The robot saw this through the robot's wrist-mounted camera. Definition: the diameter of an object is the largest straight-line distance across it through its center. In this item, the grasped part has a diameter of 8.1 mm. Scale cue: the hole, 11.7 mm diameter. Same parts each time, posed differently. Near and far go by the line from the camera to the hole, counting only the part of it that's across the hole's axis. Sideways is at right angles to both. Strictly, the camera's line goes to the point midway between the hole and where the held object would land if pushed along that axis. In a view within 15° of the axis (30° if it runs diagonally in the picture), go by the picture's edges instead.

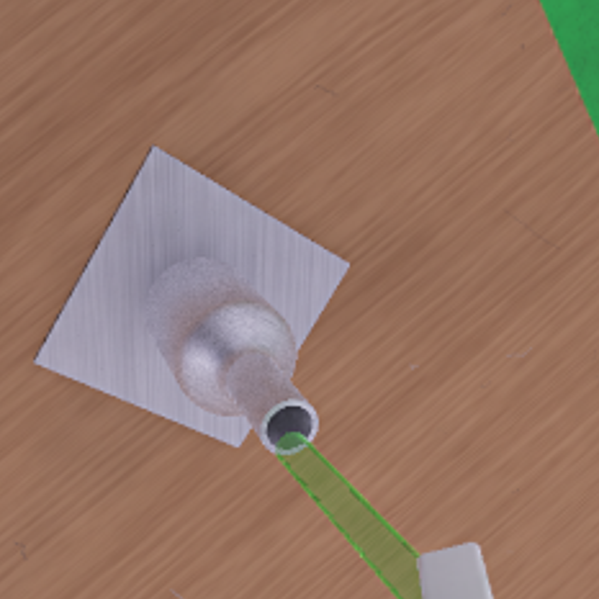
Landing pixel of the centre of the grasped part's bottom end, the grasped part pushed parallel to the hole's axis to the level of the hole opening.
[280, 433]

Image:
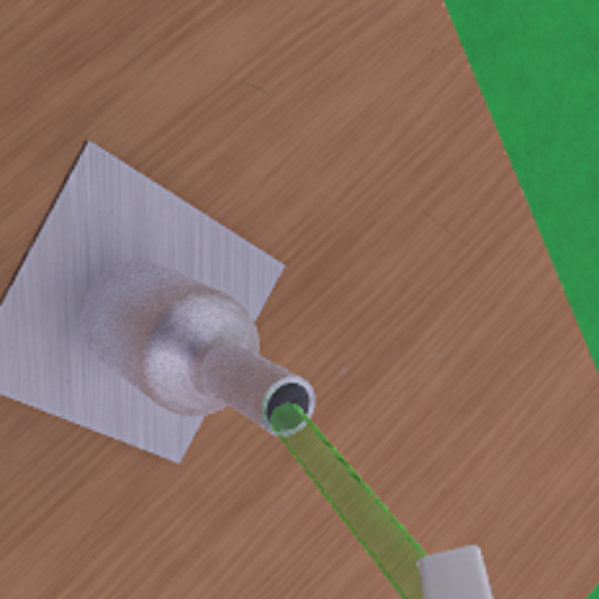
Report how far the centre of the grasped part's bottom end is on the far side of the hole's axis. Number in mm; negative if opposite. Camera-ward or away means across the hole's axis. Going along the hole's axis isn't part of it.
-1
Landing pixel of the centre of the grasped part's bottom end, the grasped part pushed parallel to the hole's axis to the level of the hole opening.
[280, 415]

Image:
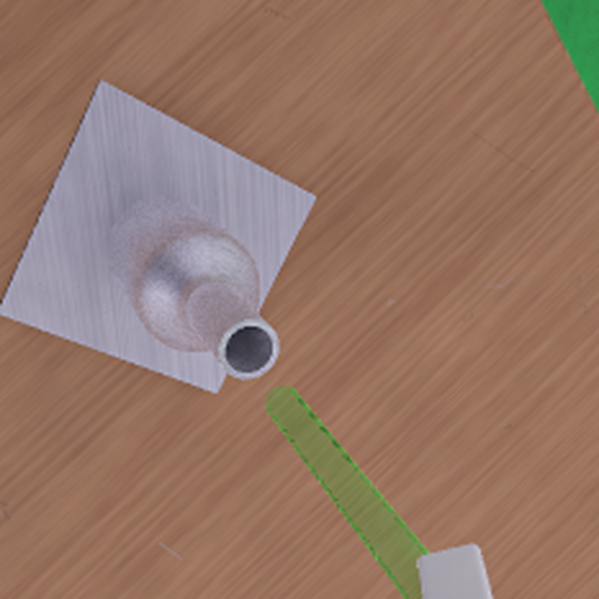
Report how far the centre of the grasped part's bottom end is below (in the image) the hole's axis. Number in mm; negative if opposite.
+8
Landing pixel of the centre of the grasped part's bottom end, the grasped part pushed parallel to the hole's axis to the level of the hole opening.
[262, 378]

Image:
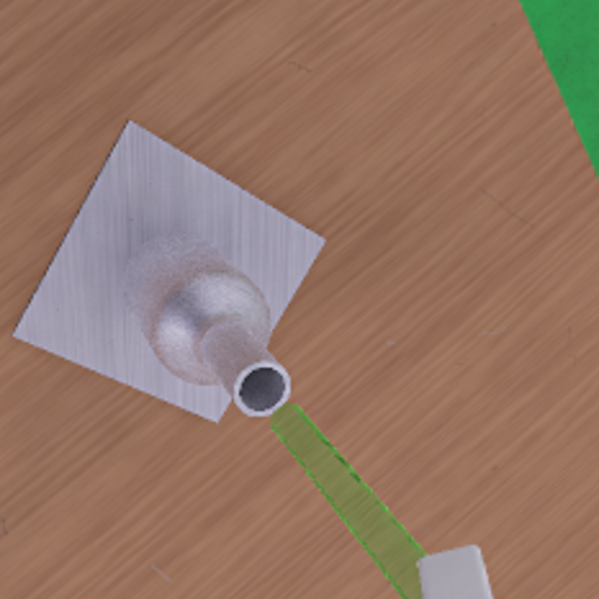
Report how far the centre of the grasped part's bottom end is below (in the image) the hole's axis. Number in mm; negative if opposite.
0
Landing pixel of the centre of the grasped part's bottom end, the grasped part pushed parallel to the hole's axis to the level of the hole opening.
[262, 389]

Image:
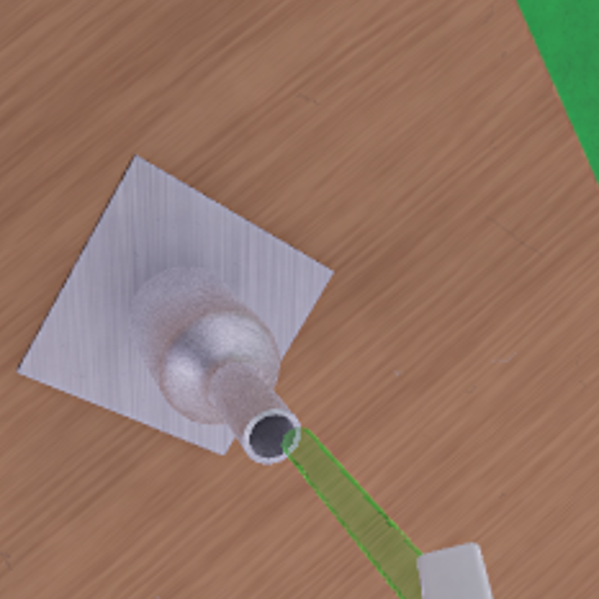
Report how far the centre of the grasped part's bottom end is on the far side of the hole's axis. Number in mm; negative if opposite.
0
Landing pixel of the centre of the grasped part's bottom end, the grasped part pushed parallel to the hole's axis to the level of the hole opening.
[285, 426]

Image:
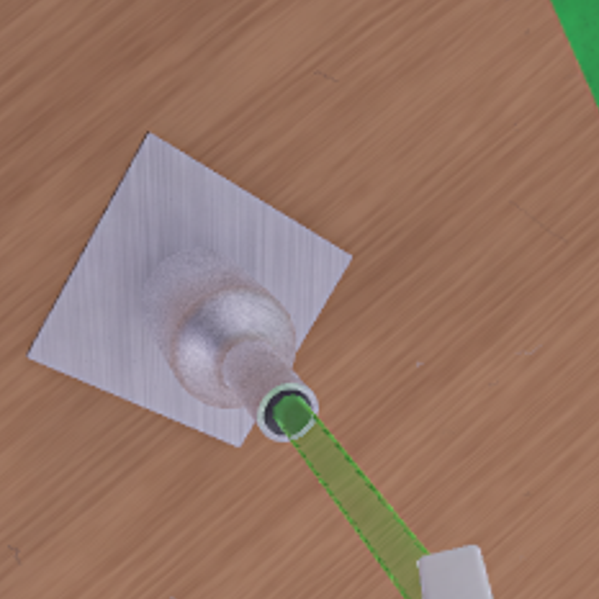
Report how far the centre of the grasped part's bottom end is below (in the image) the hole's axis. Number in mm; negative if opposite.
-1
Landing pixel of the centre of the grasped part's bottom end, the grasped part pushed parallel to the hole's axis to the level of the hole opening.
[288, 409]
